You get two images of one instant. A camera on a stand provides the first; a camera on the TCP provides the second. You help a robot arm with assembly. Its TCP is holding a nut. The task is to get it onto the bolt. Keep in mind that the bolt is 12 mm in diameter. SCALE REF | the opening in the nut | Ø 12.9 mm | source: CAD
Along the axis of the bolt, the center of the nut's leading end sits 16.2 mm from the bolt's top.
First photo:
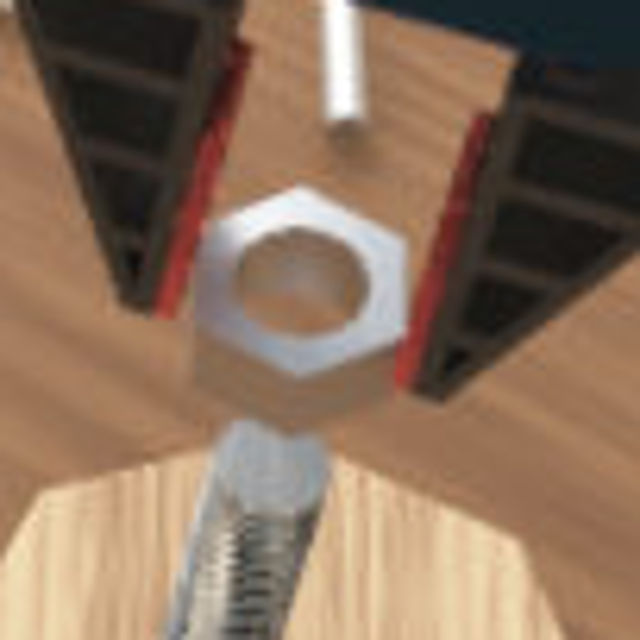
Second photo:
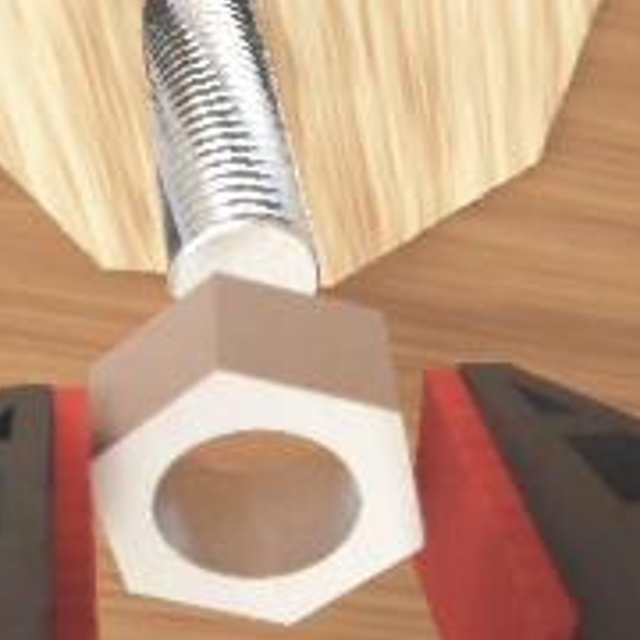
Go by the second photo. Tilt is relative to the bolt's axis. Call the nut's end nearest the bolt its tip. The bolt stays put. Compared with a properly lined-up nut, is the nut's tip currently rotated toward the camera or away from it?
The tip is rotated 2° away from the camera.
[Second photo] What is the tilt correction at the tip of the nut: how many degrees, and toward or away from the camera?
2° toward the camera
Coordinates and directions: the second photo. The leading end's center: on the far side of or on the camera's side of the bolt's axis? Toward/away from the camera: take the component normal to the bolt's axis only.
camera's side
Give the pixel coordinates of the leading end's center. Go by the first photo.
[291, 346]
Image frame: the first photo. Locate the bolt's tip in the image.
[273, 462]
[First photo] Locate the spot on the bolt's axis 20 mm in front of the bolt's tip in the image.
[306, 350]
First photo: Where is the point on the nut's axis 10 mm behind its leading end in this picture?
[300, 283]
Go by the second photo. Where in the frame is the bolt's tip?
[246, 284]
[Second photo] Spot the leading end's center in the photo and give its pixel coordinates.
[251, 401]
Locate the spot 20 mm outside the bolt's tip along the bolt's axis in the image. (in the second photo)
[279, 466]
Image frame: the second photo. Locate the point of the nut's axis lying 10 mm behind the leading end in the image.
[256, 505]
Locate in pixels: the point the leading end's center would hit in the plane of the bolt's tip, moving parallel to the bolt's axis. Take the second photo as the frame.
[227, 258]
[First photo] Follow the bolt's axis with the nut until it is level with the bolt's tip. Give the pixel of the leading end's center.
[264, 437]
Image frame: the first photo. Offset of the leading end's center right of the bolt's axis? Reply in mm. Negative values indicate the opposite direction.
-1.5
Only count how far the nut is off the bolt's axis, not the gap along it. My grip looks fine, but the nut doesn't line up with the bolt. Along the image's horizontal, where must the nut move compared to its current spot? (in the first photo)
To the right of it.
